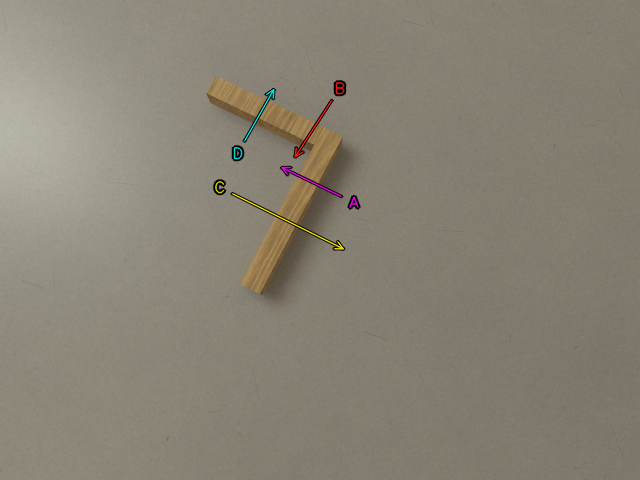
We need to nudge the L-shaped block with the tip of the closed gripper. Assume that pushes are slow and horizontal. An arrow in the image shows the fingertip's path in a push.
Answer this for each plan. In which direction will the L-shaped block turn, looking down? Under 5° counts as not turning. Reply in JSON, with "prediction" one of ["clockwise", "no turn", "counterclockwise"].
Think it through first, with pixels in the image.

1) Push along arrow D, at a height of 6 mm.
Center of mass: (281, 169)
Path: (244, 141) to (273, 89)
Looking along the push, its line passes 34 mm left of the center of mass.
Pushing on the left turns it clockwise.
Answer: {"prediction": "clockwise"}
